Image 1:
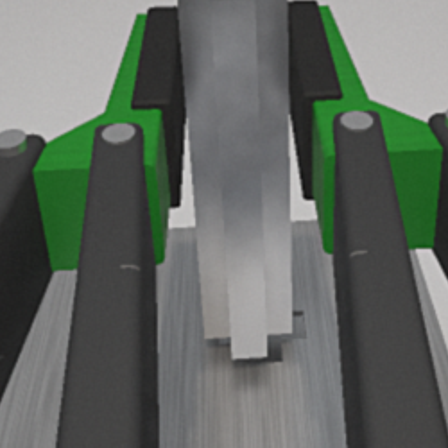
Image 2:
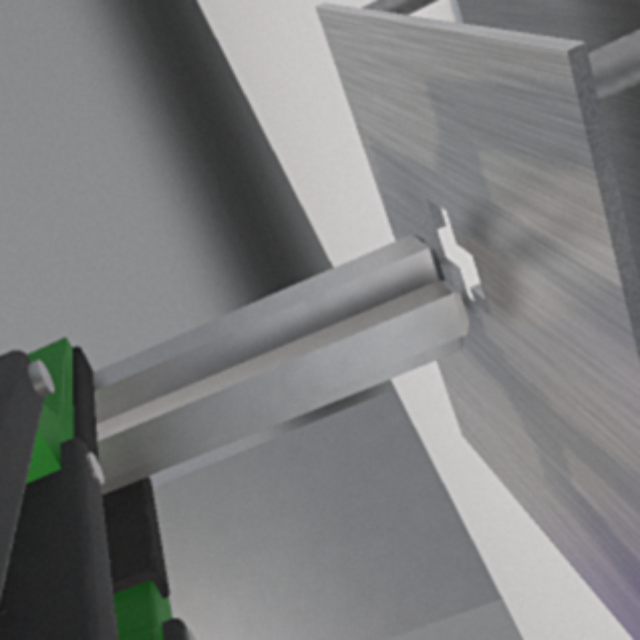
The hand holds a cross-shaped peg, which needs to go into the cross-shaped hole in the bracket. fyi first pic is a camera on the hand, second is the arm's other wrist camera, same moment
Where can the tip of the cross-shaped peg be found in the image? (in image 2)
(444,289)
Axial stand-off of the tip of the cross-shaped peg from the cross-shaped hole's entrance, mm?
4 mm
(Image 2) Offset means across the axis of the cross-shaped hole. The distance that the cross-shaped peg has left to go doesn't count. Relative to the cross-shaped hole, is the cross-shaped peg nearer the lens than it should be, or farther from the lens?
Nearer
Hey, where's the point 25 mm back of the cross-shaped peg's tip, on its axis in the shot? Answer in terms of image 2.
(303,348)
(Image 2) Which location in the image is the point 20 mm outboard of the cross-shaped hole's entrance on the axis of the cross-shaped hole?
(340,306)
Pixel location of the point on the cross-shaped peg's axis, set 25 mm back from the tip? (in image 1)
(244,243)
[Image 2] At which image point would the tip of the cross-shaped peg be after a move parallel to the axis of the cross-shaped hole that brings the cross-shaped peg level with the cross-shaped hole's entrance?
(464,280)
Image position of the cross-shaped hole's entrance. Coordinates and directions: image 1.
(262,326)
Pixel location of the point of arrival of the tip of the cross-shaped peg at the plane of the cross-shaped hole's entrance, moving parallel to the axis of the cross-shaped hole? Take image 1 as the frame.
(248,337)
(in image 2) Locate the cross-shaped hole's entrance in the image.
(453,258)
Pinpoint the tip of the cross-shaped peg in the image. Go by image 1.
(248,326)
